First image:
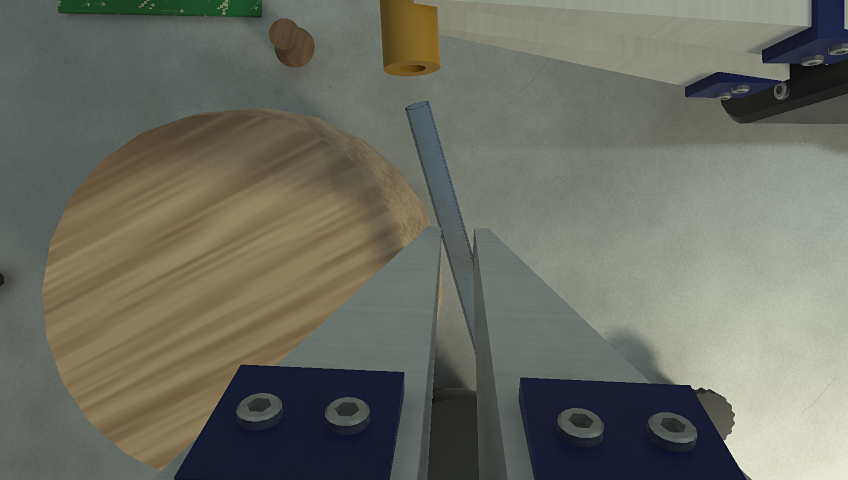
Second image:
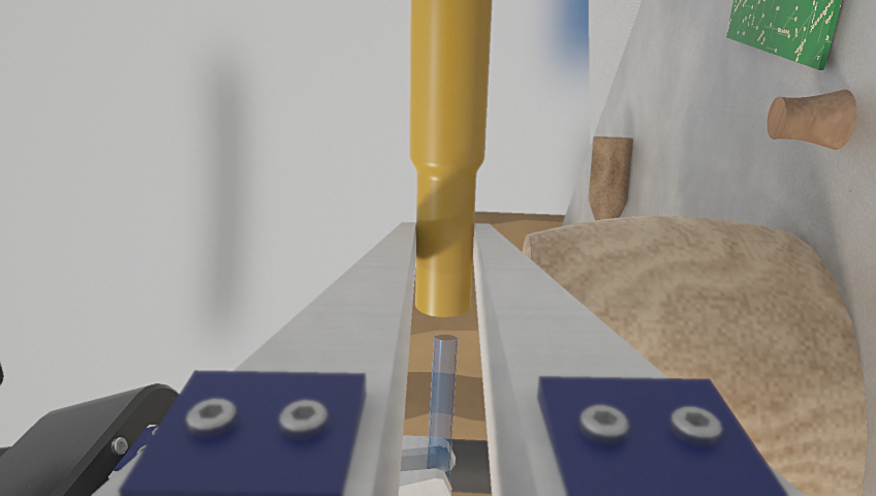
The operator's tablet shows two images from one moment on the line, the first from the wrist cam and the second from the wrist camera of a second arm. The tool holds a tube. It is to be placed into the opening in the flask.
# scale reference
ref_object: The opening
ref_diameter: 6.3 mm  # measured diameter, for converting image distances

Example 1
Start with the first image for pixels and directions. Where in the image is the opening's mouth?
(412, 68)
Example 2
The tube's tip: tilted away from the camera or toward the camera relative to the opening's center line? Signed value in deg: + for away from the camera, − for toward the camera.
1
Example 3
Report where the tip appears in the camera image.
(417, 105)
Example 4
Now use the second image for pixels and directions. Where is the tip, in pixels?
(446, 337)
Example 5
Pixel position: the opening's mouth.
(443, 304)
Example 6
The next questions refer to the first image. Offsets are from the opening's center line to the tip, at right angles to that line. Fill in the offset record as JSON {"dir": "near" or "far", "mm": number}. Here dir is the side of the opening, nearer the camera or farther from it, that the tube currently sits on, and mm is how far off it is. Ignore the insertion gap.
{"dir": "far", "mm": 0.9}
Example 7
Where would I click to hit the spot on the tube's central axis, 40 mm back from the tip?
(465, 274)
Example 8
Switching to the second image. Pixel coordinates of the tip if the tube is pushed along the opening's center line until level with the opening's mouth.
(446, 306)
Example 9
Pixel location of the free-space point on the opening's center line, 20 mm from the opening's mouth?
(441, 379)
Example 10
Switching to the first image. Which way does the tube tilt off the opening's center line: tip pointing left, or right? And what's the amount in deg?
Left, 13°
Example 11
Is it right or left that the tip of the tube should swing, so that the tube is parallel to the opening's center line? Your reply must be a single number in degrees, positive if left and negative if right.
-13
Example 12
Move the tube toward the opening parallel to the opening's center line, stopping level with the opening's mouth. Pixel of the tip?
(415, 69)
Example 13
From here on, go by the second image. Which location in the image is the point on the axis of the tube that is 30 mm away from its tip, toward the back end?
(439, 457)
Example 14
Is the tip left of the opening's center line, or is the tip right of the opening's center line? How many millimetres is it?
Right, 0.9 mm
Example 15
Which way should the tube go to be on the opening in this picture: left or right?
left
